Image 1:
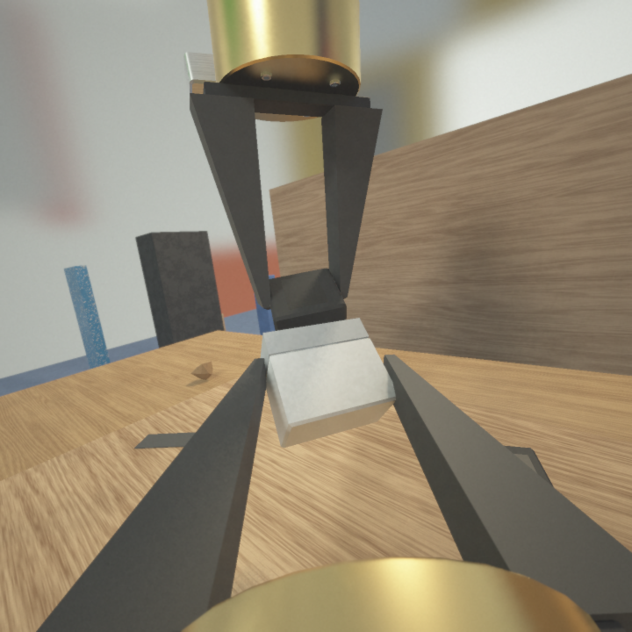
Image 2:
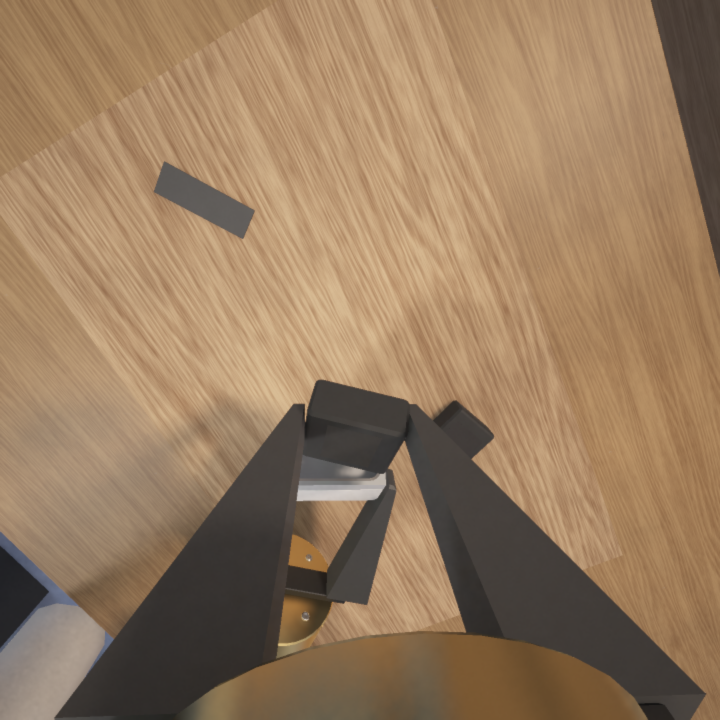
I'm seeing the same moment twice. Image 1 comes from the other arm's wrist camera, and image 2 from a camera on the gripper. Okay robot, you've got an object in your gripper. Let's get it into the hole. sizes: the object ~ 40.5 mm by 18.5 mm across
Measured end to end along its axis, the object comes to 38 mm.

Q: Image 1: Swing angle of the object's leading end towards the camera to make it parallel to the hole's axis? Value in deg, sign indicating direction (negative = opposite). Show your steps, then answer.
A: Leading end at [311, 324]
30 mm back along its center line: [300, 291]
If it were straight, that would be at [296, 285]
The difference has a component of 6.4 px further from the camera
At about 1.05 px/mm, that's 6.4 / 1.05 = 6.1 mm
Its back end leans asin(6.1 / 30) = 12° that way, so its leading end points nearer to the camera
So: -12
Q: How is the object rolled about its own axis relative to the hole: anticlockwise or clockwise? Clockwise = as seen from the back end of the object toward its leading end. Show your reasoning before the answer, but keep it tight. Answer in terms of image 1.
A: Across its leading end, its midline runs from [278, 331] to [344, 317]
Matched to the hole, that would run from [277, 326] to [344, 322]
So it's rolled about 12° clockwise
So: clockwise
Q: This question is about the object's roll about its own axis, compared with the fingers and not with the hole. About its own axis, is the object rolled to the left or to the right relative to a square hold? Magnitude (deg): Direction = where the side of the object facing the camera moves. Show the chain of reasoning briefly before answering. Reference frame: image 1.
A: Across its leading end, its midline runs from [278, 331] to [344, 317]
Square in the fingers, that would run from [277, 326] to [344, 322]
So it's rolled about 11° to the left
So: left, 11°
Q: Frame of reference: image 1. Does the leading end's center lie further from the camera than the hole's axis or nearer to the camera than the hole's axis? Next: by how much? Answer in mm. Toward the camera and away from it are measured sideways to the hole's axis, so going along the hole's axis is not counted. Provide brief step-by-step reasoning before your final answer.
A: Image 1: leading end at [311, 324], hole at [308, 341]
Image 2: leading end at [346, 448], hole at [334, 455]
Let g be the gap along the axis, d the offset away from image 1's camera, and s the offset to the right in image 1
s ≈ 4.9 mm
In image 1 it looks 8.2 mm out along the axis: 0.87 g - 0.5 d + 0.01 s = 8.2
In image 2 it looks 3.5 mm out along the axis: 0.27 g + 0.91 d - 0.32 s = 3.5
Solving: g = 10.7 mm, d = 2.4 mm
So: further, 2.4 mm
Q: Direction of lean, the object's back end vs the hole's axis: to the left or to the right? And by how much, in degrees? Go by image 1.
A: right, 3°
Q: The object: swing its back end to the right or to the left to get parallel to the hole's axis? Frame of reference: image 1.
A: left
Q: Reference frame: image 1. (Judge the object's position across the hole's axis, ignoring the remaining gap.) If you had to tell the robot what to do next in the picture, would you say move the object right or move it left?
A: I'd say move it left.
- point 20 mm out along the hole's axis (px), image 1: [297, 312]
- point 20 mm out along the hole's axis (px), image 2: [334, 443]
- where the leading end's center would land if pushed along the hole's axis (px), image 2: [345, 454]
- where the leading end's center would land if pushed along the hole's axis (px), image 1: [318, 340]
